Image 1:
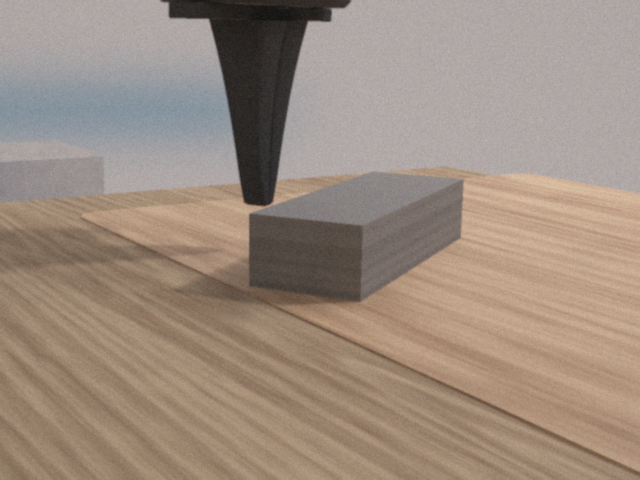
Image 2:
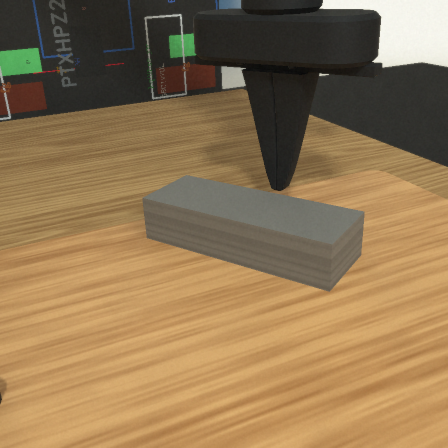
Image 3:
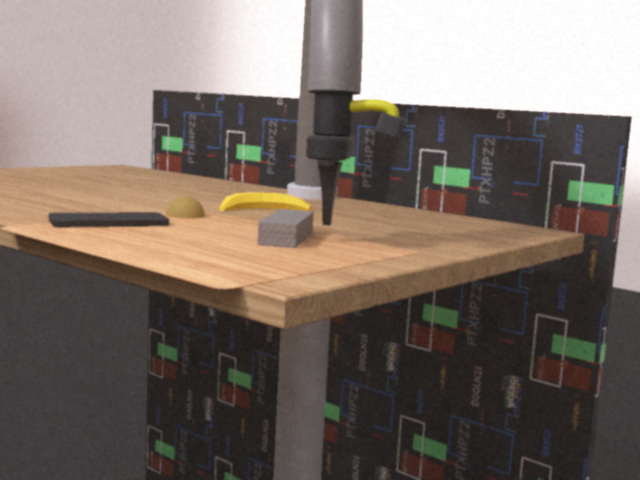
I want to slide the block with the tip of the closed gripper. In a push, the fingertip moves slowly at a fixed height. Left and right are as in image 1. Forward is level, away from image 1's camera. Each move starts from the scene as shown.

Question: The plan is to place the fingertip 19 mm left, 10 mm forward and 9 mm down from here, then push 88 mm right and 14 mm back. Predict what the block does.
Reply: It slides, and turns clockwise by about 30° (seen from above).

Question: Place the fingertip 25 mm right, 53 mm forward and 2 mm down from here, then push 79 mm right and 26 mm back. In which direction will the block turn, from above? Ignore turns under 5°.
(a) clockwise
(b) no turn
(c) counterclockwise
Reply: a

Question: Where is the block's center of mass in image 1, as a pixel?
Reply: [367, 227]

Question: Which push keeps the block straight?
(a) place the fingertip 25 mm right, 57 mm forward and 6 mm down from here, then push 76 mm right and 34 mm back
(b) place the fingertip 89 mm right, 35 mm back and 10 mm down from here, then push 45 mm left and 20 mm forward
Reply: (b)

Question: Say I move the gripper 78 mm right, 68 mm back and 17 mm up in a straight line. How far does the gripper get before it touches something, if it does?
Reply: About 22 mm

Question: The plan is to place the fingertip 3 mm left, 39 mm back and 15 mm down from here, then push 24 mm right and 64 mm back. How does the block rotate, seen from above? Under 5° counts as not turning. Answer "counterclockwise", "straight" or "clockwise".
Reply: counterclockwise

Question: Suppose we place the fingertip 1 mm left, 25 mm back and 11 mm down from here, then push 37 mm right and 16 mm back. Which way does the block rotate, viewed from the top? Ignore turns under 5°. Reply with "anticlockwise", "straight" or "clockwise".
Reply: anticlockwise

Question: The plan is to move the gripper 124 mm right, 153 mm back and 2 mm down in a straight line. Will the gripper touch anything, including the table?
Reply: Yes.

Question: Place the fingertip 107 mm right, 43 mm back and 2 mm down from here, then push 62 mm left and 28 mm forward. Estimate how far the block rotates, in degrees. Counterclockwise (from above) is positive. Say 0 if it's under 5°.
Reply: 0

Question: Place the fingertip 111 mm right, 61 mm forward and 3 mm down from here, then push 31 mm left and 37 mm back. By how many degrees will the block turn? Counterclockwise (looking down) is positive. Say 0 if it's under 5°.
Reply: 0

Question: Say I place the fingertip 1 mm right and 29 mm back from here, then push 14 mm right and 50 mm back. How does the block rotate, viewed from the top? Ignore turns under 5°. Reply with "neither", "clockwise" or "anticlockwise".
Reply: anticlockwise

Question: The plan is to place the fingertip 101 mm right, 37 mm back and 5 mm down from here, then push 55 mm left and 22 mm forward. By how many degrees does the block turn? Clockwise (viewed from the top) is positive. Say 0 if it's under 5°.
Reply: 0
